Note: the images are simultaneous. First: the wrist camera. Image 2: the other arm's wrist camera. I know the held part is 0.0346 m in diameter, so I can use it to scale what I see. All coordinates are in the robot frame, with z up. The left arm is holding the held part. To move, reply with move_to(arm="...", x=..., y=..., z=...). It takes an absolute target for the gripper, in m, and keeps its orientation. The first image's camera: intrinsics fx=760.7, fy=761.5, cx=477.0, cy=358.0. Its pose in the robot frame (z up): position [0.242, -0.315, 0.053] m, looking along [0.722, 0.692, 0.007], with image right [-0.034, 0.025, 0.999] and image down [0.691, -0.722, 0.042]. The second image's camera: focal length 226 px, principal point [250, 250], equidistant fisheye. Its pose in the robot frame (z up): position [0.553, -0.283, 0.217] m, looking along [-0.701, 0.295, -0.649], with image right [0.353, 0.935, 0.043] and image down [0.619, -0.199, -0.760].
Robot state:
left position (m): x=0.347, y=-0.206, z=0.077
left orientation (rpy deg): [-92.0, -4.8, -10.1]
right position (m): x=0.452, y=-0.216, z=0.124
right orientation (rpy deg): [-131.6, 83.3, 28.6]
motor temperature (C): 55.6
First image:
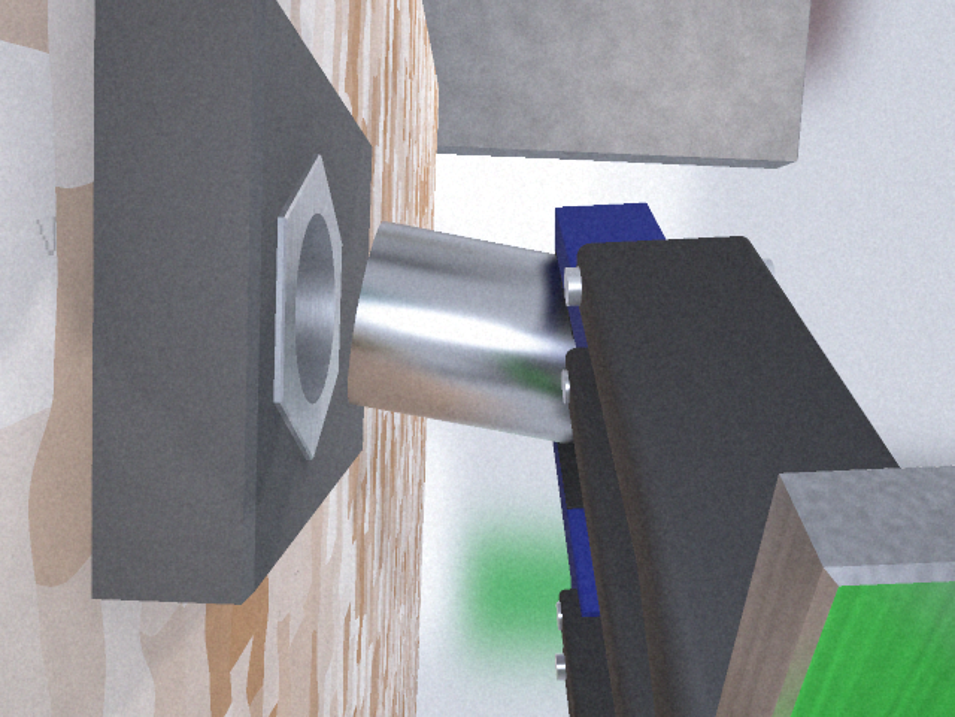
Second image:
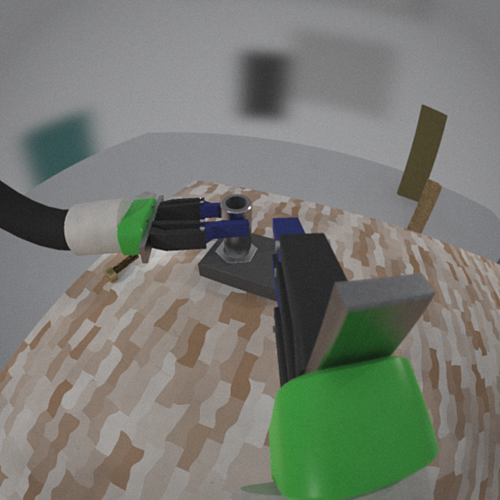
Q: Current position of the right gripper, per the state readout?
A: x=0.452, y=-0.216, z=0.124

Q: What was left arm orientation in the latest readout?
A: [-92.0, -4.8, -10.1]
